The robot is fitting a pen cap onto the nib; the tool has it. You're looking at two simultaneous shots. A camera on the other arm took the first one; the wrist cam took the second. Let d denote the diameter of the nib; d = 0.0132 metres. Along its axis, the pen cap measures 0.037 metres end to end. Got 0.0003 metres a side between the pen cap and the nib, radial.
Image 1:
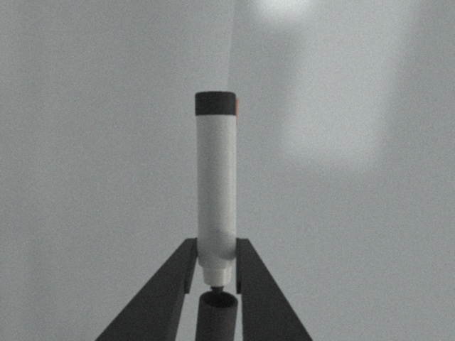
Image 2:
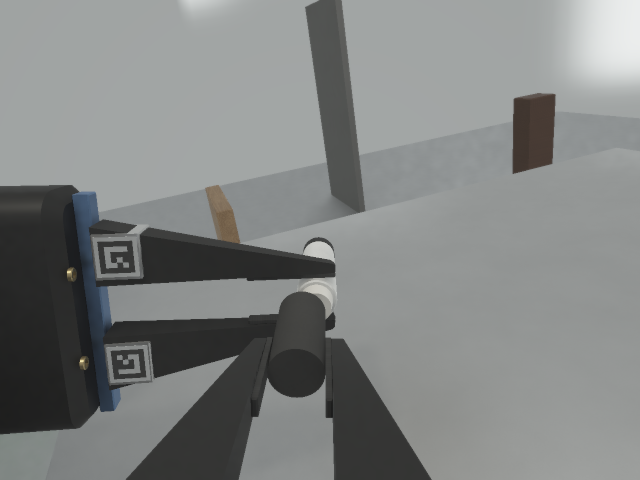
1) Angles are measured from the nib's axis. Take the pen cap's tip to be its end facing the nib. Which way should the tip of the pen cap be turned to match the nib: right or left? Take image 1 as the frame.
Left

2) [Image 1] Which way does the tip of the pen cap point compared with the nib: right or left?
Right

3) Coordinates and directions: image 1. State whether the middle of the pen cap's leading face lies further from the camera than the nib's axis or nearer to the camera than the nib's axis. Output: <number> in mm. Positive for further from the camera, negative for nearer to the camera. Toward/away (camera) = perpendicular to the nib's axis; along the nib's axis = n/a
-5

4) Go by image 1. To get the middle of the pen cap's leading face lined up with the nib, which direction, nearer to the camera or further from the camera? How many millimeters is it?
Further, 5 mm
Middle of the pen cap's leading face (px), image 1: [218, 299]
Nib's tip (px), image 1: [216, 291]
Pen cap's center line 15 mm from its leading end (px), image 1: [215, 332]
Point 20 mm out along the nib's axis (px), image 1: [217, 333]
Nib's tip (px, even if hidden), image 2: [315, 313]
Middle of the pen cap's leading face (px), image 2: [302, 311]
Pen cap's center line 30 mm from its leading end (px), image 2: [297, 360]
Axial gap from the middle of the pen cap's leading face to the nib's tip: 1 mm
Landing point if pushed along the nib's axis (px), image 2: [302, 310]
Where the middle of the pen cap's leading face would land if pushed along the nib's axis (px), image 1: [218, 297]

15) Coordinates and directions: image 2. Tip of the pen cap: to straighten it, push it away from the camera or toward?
Away

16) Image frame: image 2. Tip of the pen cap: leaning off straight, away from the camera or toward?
Toward

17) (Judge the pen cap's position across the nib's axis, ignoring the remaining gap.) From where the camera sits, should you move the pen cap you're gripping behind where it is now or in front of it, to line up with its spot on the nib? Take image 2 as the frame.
Behind

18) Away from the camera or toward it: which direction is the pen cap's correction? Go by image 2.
Away from the camera.
